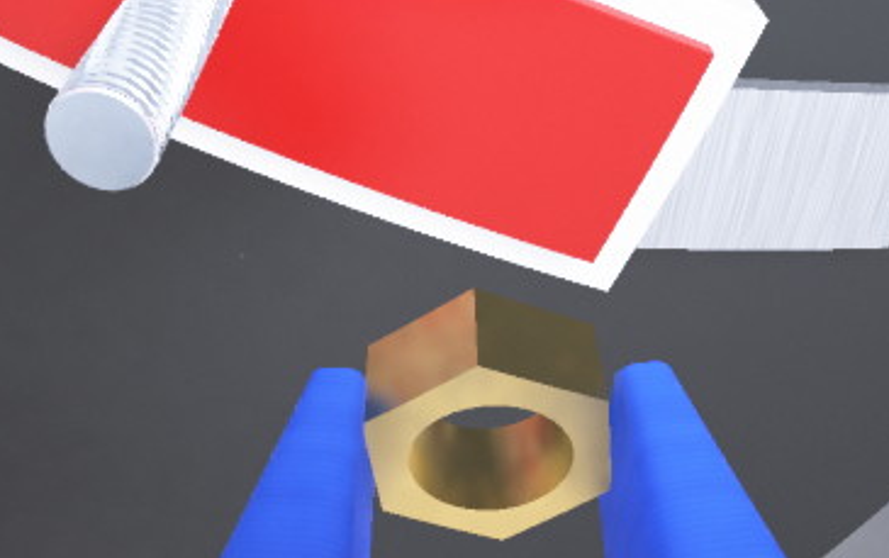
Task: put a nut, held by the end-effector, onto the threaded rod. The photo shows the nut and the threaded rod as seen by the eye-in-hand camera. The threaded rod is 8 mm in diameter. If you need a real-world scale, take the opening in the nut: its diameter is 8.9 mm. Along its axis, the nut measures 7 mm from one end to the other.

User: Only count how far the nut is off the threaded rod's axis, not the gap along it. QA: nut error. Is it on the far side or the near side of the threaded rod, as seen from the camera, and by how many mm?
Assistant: Far side, 4.9 mm

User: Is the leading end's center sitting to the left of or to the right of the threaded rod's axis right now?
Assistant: right

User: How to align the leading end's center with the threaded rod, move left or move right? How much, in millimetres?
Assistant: left, 26.0 mm

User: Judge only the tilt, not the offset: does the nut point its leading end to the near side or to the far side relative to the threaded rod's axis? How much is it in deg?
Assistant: 0 degrees

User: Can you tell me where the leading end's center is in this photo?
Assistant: (486, 378)

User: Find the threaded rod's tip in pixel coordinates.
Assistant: (99, 142)

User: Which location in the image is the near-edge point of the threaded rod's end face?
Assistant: (105, 90)

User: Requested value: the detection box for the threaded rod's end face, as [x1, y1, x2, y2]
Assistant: [43, 88, 157, 192]

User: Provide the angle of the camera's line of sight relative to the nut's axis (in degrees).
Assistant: 43 degrees

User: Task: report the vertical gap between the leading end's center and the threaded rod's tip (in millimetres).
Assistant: 8.9 mm

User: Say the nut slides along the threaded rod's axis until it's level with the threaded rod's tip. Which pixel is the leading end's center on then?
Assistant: (480, 288)
